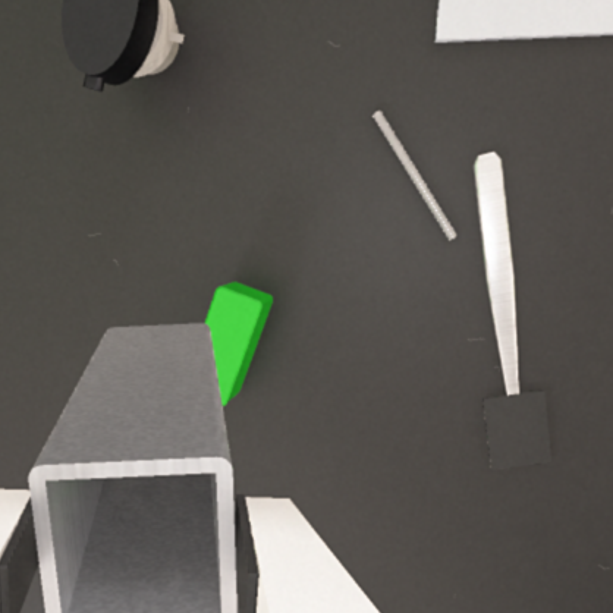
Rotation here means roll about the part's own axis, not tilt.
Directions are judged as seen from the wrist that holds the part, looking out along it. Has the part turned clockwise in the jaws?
no

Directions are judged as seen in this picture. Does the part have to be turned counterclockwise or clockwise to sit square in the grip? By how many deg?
4.9° clockwise

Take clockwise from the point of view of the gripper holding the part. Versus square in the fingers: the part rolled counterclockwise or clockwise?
counterclockwise
